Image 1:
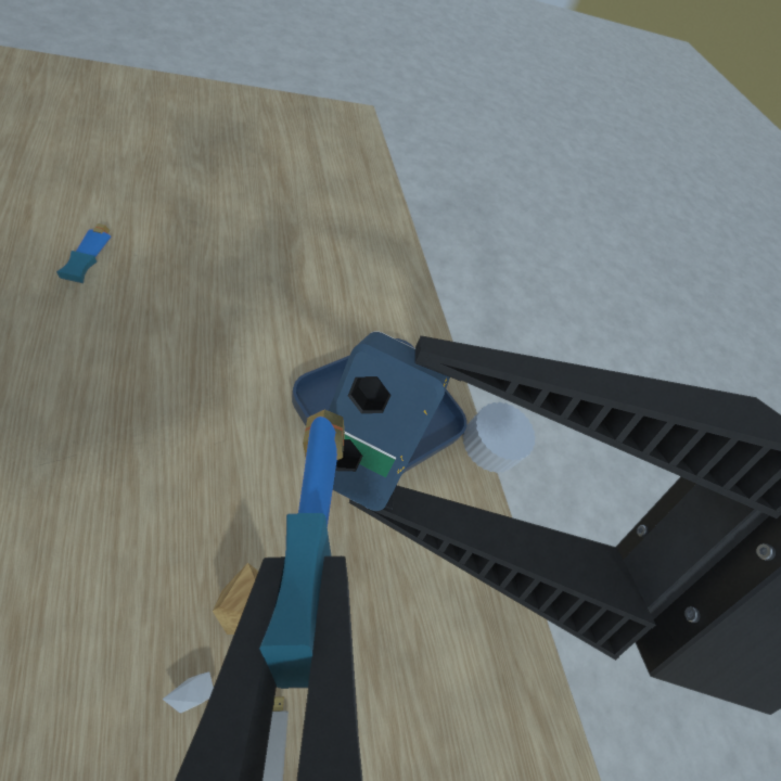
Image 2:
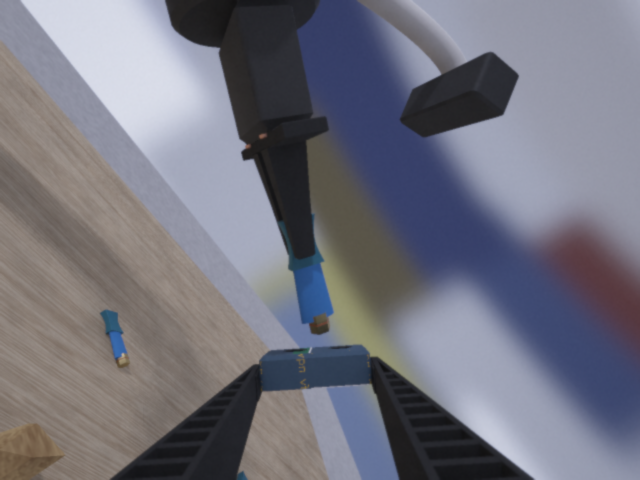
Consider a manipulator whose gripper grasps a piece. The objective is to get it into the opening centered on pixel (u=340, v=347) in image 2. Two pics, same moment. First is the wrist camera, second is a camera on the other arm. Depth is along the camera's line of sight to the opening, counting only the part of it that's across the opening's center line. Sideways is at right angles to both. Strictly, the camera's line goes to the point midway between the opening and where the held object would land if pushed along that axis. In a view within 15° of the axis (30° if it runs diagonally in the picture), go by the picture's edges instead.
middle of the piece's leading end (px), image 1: [326, 424]
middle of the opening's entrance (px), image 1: [369, 395]
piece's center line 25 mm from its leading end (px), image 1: [317, 491]
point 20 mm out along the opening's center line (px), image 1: [346, 425]
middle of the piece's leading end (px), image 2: [320, 330]
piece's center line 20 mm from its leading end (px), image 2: [313, 297]
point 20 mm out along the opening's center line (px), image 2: [337, 309]
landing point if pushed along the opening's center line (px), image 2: [322, 347]
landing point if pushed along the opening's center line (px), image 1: [337, 411]
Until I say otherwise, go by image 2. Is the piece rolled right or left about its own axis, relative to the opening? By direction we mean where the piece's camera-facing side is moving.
right
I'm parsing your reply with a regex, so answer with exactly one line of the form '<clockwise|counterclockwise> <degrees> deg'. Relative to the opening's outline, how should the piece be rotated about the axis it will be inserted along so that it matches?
clockwise 21 deg
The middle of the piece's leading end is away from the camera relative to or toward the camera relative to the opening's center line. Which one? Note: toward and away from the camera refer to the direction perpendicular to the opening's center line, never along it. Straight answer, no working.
away
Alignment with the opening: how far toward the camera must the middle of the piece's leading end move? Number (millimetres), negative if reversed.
7.1
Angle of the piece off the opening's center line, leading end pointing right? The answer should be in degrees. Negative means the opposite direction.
8
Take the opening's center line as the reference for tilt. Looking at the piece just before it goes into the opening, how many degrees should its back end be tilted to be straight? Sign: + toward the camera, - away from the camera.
-20°
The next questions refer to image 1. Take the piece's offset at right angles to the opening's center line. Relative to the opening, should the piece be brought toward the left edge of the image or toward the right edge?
It should be brought toward the right edge.
